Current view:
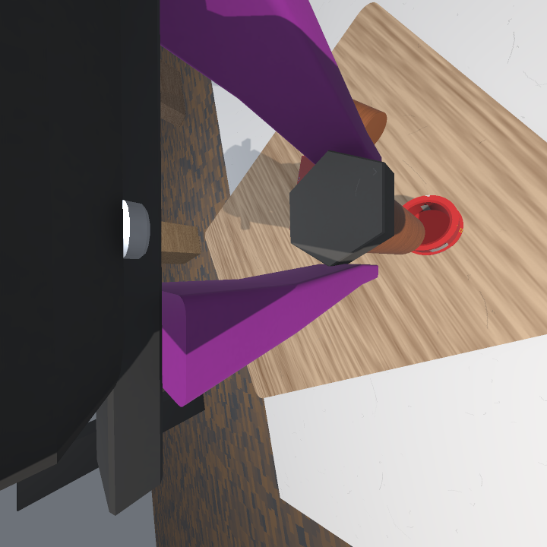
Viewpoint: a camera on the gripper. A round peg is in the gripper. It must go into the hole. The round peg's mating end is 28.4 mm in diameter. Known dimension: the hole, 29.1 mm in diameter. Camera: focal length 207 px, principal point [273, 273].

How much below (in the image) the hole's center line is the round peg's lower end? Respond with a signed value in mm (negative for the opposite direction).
7.3
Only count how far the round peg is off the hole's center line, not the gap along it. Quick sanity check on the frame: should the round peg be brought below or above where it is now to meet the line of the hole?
Above
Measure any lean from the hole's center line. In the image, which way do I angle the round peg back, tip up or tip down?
Tip down
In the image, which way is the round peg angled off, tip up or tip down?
Tip up
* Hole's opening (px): [422, 223]
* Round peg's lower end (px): [401, 234]
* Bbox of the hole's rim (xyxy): [398, 201, 449, 244]
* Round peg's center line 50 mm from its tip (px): [380, 227]
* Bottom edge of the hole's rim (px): [422, 244]
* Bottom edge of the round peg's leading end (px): [400, 254]
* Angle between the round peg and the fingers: 2 degrees
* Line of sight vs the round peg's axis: 13 degrees
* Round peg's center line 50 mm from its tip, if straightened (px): [380, 224]
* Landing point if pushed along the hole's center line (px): [402, 235]
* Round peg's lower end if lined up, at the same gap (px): [421, 222]
